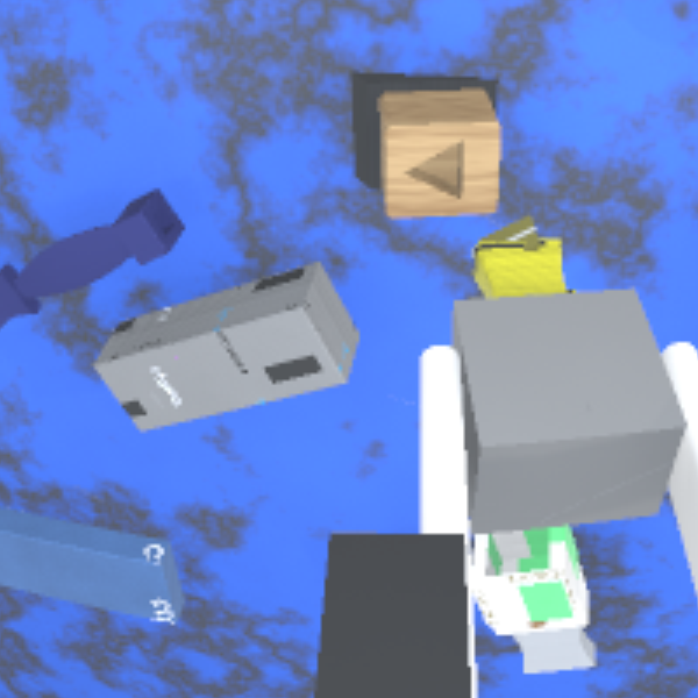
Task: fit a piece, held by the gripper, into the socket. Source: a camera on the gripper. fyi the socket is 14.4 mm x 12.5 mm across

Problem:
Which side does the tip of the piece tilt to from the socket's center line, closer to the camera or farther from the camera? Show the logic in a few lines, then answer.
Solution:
If it were straight, the piece would be seen about 33° from end-on
It's seen about 41° from end-on
Its back end leans 41 - 33 = 8° farther from the camera, so its tip points closer to the camera
=> closer

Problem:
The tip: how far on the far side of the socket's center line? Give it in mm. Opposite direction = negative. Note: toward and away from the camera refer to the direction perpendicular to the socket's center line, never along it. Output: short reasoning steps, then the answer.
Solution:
Tip at (511, 237), socket at (443, 172)
Gap along the axis ≈ 20.9 mm
Pushed straight in, it lands at (493, 188)
Its miss has a component of 30.1 px farther from the camera
Scale that way ≈ 4.02 px/mm
Offset = 30.1 / 4.02 = 7.5 mm
=> 7.5

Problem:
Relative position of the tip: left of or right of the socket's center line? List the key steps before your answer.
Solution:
Tip at (511, 237), socket at (443, 172)
Gap along the axis ≈ 20.9 mm
Pushed straight in, it lands at (493, 188)
Its miss has a component of 43.6 px right
Scale that way ≈ 4.61 px/mm
Offset = 43.6 / 4.61 = 9.5 mm
=> right
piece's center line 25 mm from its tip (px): (534, 325)
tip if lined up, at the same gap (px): (456, 221)
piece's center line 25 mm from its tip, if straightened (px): (536, 311)
